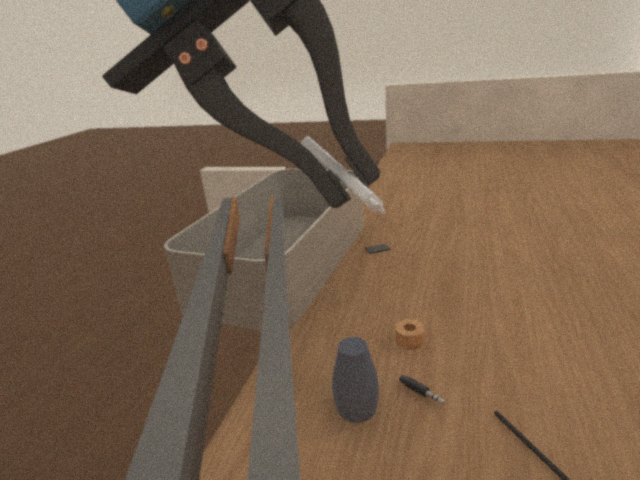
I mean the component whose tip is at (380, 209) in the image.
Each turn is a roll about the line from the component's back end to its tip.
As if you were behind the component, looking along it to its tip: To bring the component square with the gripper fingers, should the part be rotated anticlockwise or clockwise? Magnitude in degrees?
Anticlockwise, 7°

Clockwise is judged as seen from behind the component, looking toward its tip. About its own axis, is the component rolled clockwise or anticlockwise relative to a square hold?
Clockwise

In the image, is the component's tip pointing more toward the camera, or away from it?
Toward
